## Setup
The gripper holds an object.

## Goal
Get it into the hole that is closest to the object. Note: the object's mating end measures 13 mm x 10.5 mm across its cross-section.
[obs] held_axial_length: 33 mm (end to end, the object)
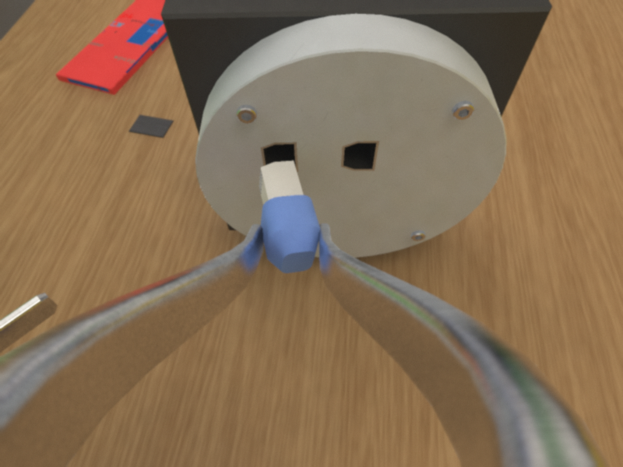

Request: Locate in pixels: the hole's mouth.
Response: (279, 157)
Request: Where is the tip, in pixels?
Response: (275, 175)
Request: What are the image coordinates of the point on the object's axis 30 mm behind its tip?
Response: (295, 252)
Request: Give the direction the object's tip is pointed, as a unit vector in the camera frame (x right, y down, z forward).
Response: [-0.24, -0.82, 0.51]
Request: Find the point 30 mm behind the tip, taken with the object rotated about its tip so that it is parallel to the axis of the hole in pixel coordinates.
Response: (271, 254)
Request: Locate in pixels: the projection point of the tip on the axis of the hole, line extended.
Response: (278, 184)
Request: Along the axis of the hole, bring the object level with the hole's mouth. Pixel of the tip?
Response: (276, 148)
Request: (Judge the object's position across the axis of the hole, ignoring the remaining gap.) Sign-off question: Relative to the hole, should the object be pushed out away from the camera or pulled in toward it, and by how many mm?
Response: Out away from the camera, 5 mm
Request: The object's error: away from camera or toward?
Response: Toward the camera.
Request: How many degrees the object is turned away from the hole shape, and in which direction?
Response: 10° clockwise
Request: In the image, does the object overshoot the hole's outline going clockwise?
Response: Yes.
